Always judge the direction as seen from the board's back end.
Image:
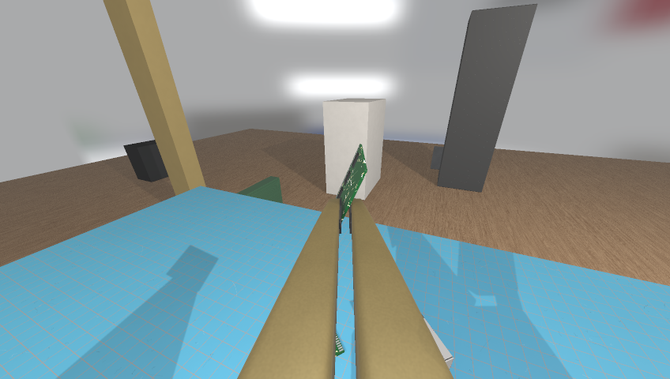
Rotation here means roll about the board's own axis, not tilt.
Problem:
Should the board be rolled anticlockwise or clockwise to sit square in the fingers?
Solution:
anticlockwise
